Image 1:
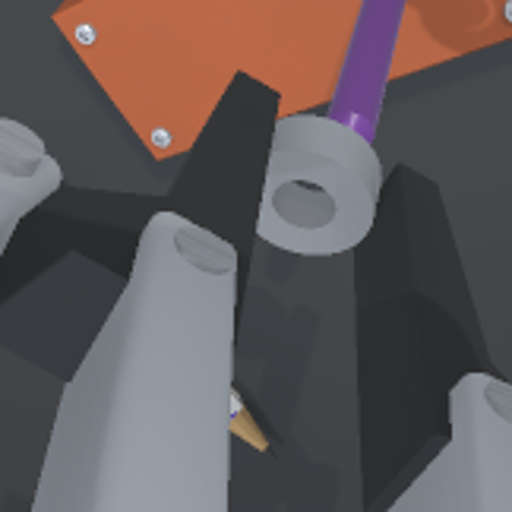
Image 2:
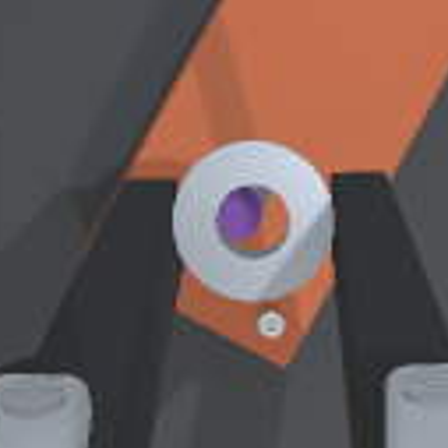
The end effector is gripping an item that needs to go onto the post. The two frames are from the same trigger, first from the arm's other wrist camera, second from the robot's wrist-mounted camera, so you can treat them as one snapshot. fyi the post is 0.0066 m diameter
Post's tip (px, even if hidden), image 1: [346, 140]
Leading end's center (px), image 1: [314, 167]
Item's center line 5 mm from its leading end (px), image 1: [306, 195]
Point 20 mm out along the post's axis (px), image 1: [316, 252]
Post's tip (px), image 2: [233, 213]
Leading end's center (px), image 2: [255, 215]
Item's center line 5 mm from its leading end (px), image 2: [253, 220]
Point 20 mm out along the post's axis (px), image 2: [220, 231]
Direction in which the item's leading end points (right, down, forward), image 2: [-0.04, 0.00, 1.00]
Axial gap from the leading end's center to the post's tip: 7 mm
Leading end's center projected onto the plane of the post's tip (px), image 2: [258, 210]
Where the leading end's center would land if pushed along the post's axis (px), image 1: [326, 130]
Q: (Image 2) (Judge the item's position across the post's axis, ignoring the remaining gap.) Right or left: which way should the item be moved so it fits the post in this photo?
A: left
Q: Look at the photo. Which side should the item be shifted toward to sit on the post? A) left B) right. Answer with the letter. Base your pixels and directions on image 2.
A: A
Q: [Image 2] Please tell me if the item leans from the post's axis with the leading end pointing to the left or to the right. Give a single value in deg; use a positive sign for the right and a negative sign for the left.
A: 0.0
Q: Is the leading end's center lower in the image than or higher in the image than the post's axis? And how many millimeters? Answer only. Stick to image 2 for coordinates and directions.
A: 0 mm
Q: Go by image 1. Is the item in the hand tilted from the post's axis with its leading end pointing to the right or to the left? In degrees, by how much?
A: 0.0 degrees
